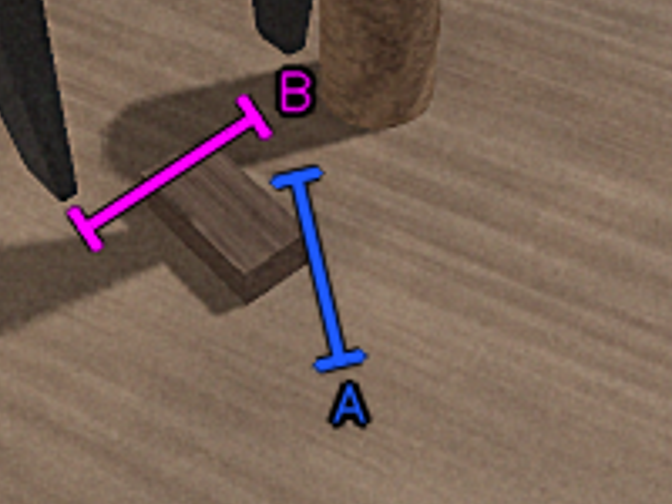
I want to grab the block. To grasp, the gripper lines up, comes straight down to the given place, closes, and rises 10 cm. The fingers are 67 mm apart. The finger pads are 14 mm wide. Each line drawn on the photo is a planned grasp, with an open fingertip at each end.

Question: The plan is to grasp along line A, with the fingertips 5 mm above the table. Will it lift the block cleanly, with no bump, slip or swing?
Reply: No
